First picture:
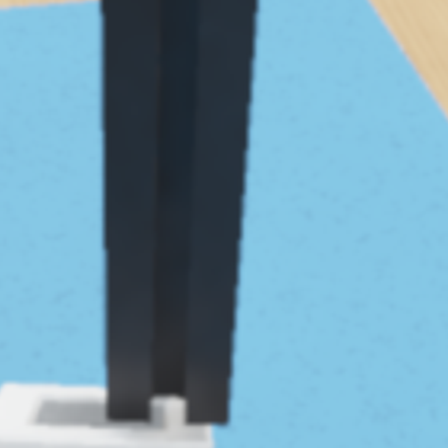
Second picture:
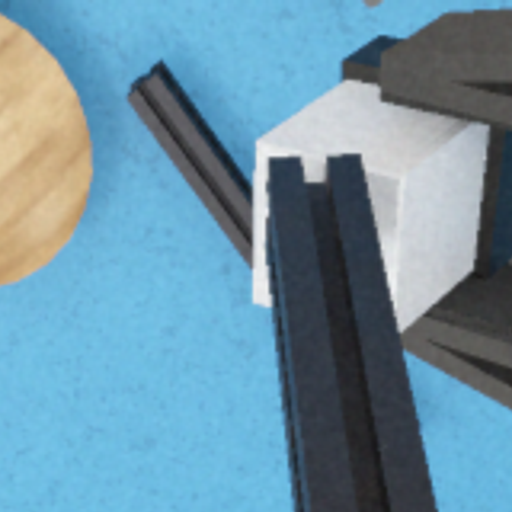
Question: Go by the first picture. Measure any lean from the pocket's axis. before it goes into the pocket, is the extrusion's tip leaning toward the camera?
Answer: no

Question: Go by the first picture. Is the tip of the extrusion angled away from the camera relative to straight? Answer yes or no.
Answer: yes

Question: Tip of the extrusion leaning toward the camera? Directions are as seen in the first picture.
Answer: No

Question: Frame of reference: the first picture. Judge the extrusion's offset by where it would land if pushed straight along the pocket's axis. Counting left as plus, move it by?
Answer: 6 mm

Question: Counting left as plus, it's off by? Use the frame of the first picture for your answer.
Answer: -6 mm

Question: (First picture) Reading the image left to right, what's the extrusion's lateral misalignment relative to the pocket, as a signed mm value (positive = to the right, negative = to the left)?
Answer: +6 mm
